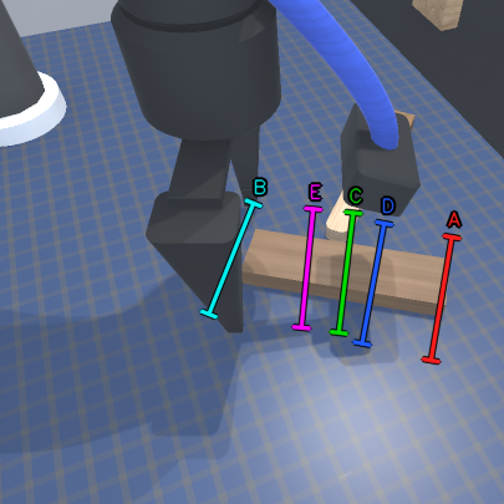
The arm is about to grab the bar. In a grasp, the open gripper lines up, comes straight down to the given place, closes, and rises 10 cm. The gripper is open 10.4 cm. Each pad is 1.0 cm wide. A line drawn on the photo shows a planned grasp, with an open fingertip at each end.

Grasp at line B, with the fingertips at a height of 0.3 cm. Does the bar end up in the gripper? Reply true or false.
false
